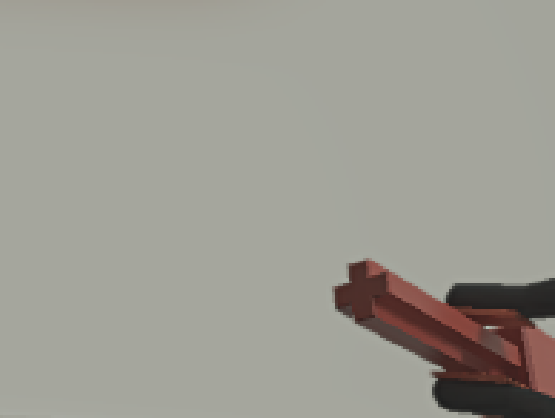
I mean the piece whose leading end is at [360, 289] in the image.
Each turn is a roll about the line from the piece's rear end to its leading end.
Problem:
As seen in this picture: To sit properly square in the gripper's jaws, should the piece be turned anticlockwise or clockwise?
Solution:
Clockwise
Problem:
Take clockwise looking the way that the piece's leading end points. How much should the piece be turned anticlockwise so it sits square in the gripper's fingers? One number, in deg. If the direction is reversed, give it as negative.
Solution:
+18
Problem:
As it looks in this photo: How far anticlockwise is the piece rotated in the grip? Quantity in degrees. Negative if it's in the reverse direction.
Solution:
+18
